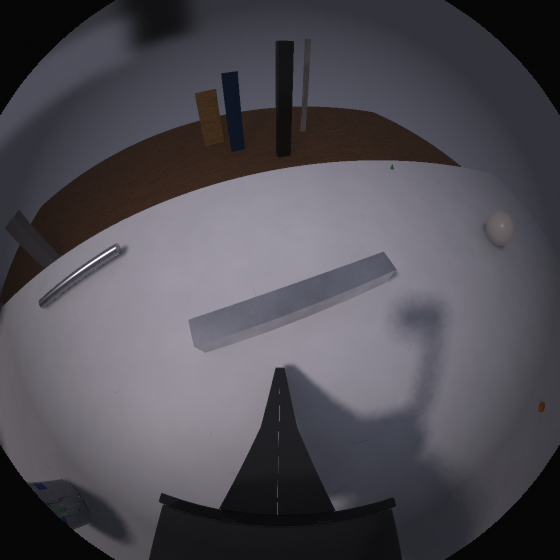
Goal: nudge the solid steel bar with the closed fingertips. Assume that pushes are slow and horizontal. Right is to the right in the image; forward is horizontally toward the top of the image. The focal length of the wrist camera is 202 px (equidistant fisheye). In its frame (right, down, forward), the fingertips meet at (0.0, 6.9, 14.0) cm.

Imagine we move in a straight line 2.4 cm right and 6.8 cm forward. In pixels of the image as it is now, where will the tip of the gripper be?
(307, 292)

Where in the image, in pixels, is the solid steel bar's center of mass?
(302, 300)

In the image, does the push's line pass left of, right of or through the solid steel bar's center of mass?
Through it

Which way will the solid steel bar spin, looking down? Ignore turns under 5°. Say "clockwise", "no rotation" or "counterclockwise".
no rotation
